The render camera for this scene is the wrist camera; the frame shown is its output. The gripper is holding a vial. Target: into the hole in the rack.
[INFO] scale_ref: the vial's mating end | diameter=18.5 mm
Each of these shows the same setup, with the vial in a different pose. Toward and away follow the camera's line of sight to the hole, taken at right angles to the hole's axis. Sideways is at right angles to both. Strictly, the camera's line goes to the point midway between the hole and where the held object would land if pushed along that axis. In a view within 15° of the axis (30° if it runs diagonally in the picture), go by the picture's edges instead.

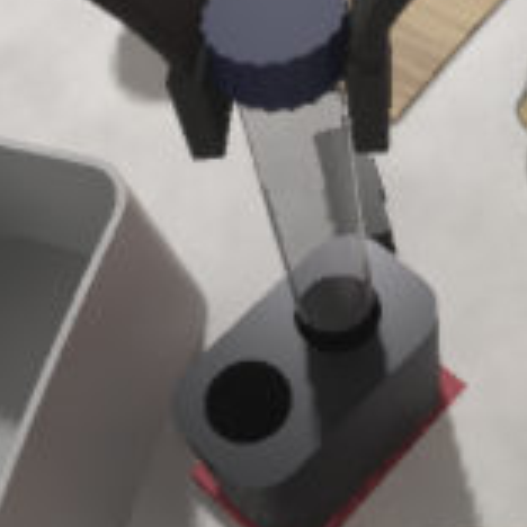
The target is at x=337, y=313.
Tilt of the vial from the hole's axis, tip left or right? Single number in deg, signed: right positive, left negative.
0

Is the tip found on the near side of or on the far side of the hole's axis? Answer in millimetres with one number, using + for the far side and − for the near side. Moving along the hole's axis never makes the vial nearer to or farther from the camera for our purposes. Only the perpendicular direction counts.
0

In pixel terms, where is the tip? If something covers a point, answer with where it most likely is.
x=334, y=298

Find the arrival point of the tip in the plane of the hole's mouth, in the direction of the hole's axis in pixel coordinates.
x=337, y=313

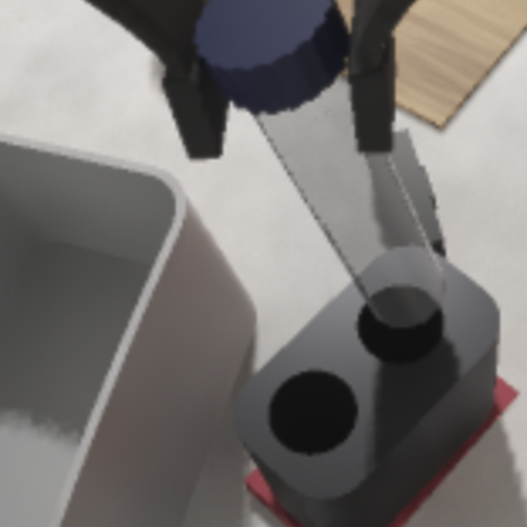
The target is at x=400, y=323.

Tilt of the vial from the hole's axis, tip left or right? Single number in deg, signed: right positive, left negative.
12

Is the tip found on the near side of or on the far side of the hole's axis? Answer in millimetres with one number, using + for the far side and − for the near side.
2

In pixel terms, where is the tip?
x=408, y=293

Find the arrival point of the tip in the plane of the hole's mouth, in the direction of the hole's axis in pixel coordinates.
x=410, y=316

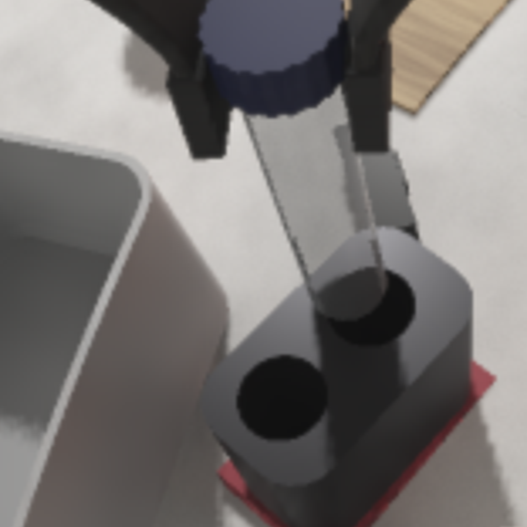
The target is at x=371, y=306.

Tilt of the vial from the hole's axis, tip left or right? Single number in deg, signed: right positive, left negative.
3

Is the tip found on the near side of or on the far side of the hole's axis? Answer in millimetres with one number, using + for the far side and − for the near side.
5

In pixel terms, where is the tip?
x=347, y=286

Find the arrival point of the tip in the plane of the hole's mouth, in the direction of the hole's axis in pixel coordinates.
x=349, y=293

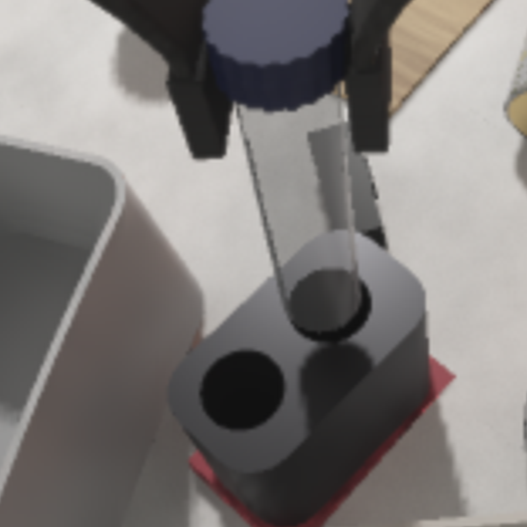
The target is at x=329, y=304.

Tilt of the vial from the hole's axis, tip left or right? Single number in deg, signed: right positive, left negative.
-2

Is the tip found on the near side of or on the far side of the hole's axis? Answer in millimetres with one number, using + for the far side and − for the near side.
-6

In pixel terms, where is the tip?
x=321, y=298

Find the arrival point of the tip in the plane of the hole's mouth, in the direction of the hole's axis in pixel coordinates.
x=328, y=326

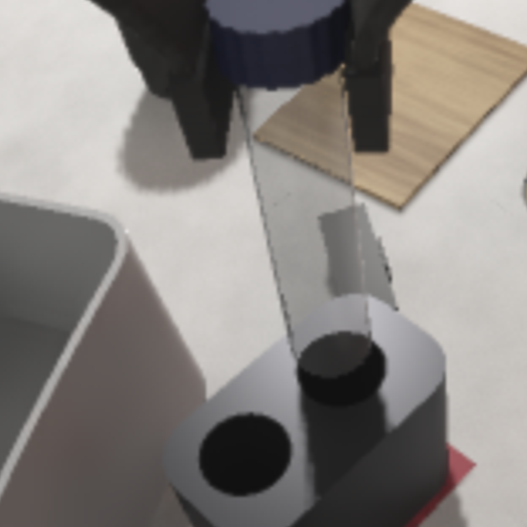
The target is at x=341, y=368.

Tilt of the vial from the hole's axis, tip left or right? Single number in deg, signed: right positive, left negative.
0

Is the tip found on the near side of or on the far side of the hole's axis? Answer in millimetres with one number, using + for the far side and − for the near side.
2

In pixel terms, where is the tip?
x=331, y=345

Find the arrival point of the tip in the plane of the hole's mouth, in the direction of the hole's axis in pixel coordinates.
x=334, y=361

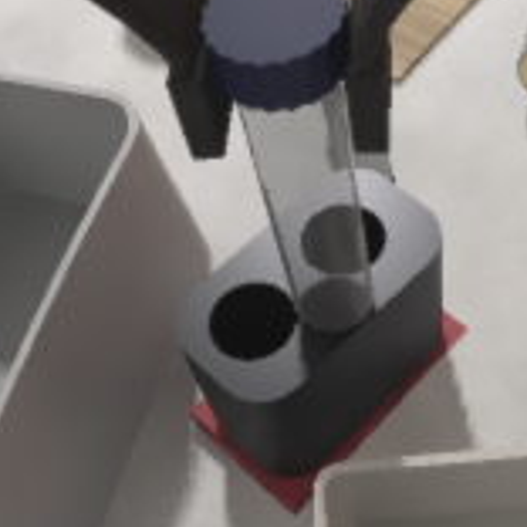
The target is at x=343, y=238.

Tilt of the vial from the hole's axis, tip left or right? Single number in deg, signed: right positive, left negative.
1

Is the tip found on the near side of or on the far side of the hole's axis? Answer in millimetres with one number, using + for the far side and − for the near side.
-17

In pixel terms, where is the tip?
x=334, y=298

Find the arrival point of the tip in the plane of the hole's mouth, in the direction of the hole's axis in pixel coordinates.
x=334, y=301

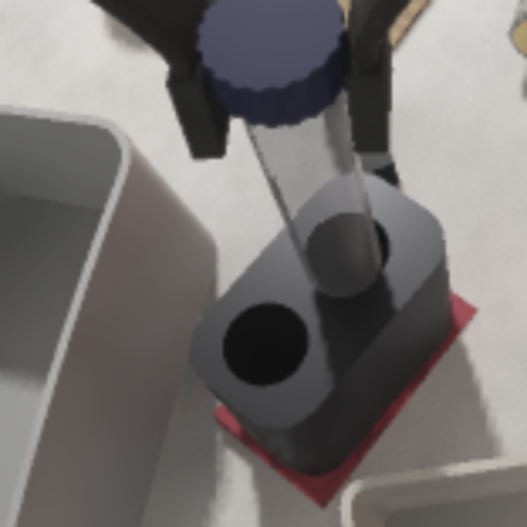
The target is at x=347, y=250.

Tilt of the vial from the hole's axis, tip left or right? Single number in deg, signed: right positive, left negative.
0

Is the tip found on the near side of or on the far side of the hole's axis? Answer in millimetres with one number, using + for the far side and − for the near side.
-6

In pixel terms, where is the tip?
x=343, y=262

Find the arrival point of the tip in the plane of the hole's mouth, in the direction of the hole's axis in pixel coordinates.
x=346, y=272

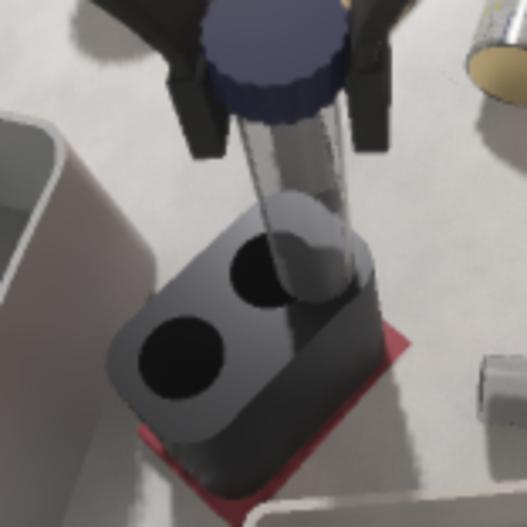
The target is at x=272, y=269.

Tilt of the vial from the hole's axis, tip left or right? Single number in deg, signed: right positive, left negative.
-1

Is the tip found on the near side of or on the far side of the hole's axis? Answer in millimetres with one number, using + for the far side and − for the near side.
-4

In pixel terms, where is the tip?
x=316, y=267

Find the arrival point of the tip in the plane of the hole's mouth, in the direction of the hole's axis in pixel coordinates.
x=316, y=270
